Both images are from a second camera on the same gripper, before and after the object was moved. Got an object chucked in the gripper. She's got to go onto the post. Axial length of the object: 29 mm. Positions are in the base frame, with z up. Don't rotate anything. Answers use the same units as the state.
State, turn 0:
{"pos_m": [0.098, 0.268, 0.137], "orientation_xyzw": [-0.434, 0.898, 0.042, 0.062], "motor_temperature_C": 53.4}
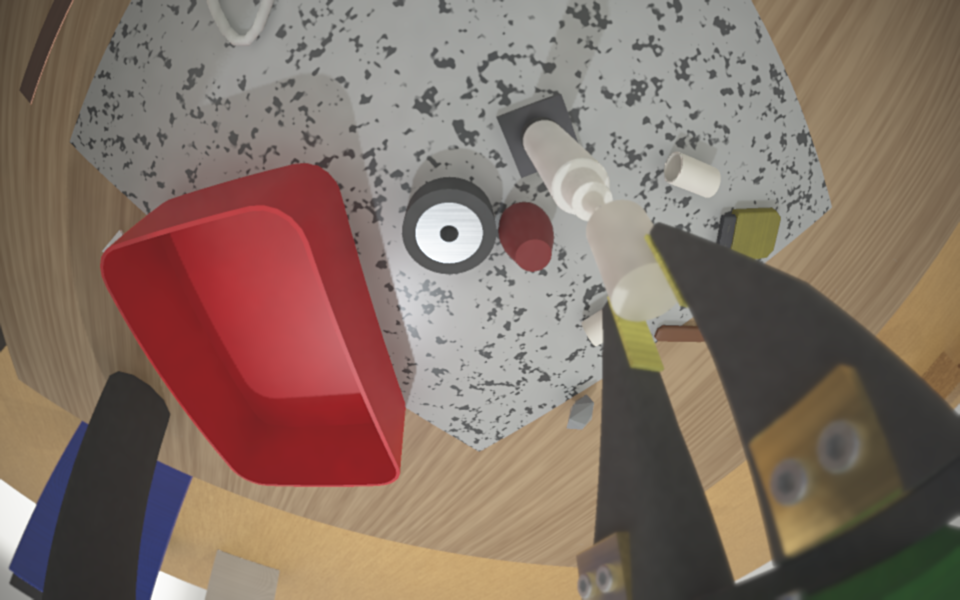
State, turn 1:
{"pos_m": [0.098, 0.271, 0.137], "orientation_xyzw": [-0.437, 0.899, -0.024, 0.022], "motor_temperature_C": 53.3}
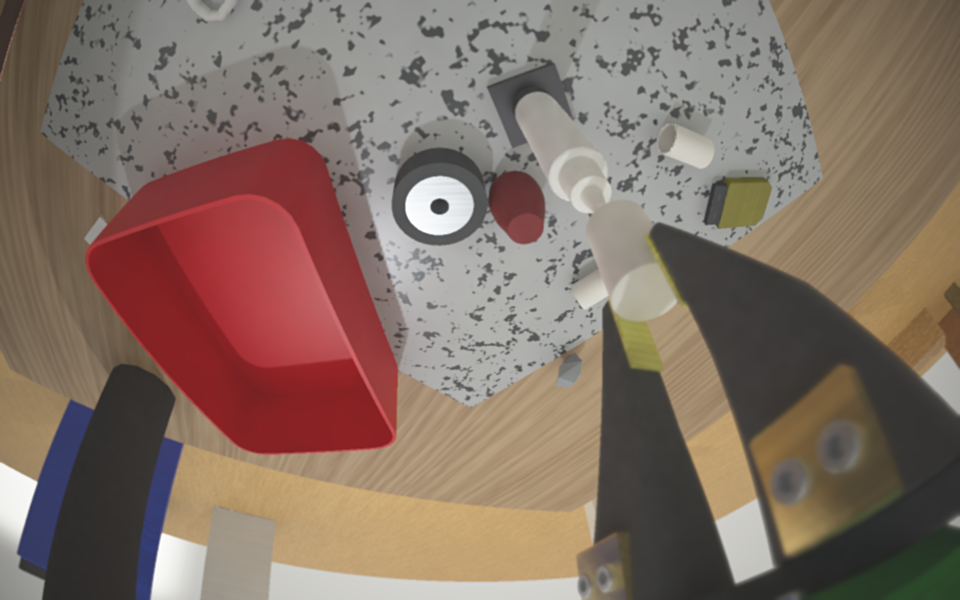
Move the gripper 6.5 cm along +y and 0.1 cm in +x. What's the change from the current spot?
[0.001, 0.065, 0.000]
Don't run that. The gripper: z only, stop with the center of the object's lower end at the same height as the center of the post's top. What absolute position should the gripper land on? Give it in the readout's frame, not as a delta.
[0.098, 0.271, 0.128]
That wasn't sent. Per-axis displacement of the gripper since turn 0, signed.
[0.000, 0.003, 0.000]
